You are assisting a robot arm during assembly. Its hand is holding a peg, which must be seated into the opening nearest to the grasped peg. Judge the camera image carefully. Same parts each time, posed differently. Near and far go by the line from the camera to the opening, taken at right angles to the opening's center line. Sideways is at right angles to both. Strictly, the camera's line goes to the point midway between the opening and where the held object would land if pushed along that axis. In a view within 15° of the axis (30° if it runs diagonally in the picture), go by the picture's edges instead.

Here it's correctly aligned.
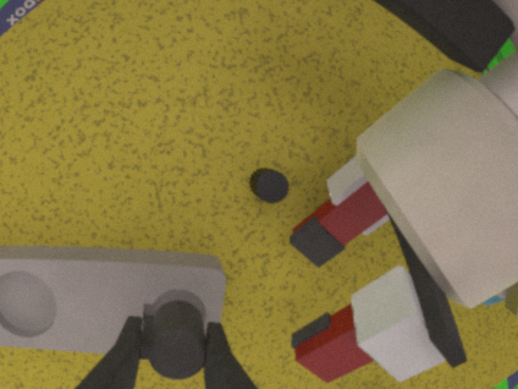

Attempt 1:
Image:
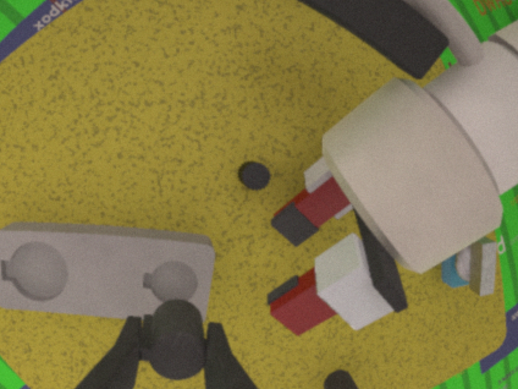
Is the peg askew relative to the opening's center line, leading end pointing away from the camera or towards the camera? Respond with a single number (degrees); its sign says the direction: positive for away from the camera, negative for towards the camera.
-3
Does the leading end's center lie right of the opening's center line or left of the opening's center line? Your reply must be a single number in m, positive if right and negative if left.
+0.0028
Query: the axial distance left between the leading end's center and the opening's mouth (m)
0.0461 m

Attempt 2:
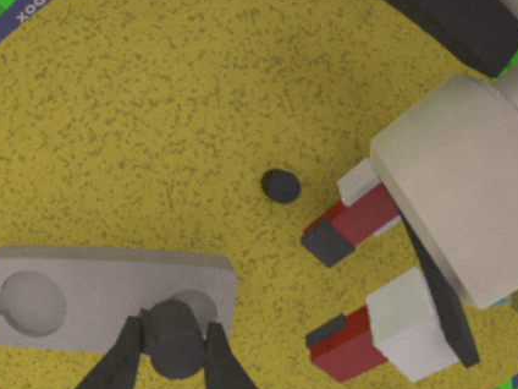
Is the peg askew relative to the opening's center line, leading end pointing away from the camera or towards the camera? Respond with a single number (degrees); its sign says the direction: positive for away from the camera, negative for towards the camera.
-2
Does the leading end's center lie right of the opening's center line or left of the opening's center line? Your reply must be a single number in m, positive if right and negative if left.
-0.0100
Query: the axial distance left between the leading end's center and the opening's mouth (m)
0.0090 m

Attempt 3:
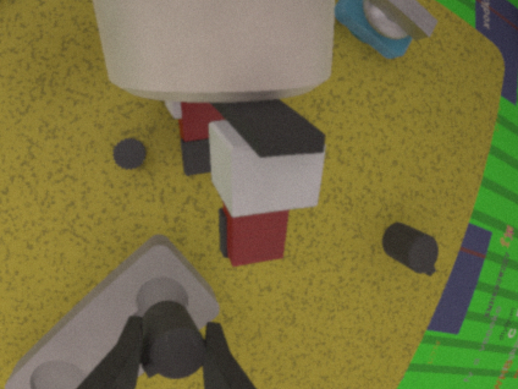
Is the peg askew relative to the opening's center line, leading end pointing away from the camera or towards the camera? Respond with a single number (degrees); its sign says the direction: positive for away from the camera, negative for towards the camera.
0
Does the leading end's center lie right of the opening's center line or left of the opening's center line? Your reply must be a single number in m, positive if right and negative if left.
+0.0010
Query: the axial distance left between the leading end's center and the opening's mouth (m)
0.0214 m

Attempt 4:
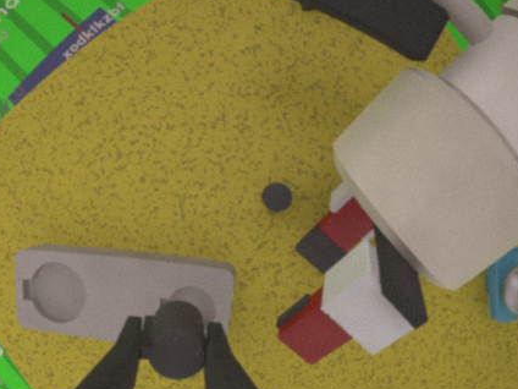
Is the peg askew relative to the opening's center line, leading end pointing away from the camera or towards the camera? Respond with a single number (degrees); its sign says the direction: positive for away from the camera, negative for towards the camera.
-2
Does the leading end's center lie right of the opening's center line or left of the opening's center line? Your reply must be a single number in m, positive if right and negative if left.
-0.0026
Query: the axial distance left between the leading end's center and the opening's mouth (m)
0.0303 m
